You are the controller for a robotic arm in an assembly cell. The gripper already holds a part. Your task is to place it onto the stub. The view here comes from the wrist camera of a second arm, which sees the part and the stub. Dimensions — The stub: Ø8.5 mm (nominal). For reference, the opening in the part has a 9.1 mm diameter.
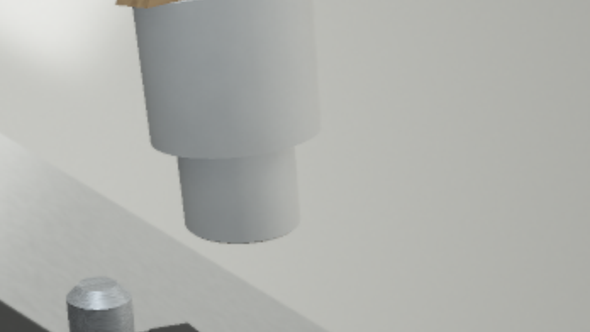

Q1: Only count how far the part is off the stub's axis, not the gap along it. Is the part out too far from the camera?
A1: Yes

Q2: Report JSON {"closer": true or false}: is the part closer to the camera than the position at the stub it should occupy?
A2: {"closer": false}

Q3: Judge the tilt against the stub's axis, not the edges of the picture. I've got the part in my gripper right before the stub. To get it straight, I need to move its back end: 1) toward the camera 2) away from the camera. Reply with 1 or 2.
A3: 2

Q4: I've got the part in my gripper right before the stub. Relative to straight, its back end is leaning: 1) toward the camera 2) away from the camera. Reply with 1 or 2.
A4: 1

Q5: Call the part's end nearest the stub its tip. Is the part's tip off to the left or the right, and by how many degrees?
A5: The right, 3°

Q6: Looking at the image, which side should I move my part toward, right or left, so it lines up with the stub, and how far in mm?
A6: Left, 18.8 mm

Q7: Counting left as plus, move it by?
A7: 18.8 mm

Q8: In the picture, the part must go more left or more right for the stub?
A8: More left
